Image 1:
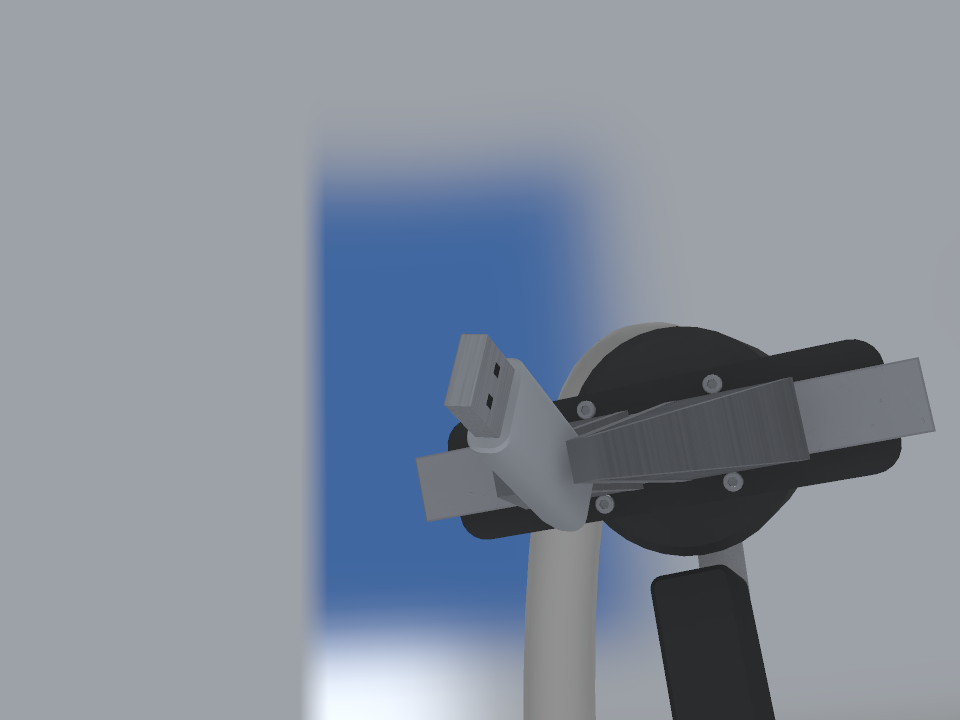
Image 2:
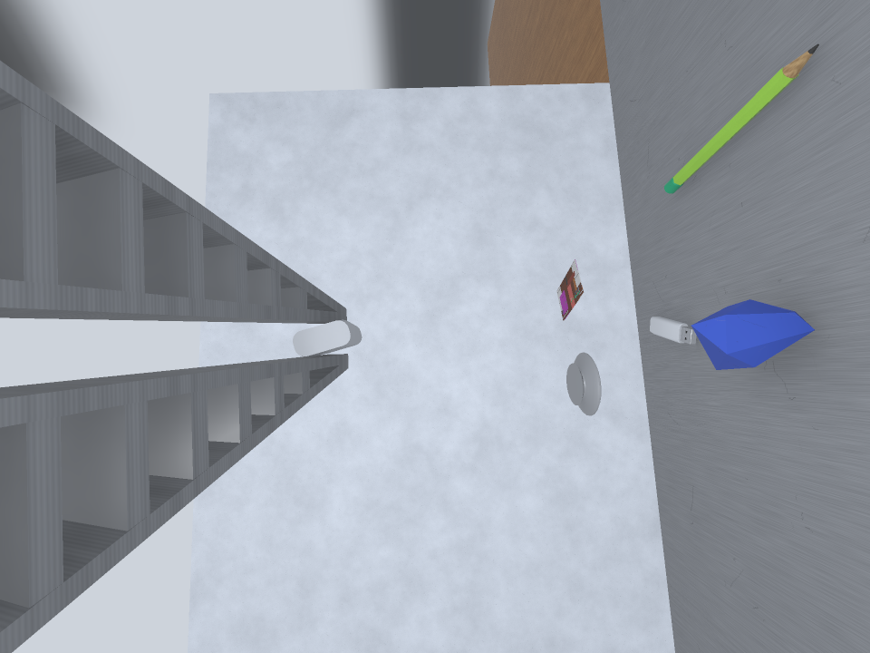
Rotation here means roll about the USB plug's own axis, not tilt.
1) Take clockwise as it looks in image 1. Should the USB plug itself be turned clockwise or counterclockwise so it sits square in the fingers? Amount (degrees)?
14.3 degrees counterclockwise
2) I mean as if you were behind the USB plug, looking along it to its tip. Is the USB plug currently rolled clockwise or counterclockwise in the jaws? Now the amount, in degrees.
14.3 degrees counterclockwise
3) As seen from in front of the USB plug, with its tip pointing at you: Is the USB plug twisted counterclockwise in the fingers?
no
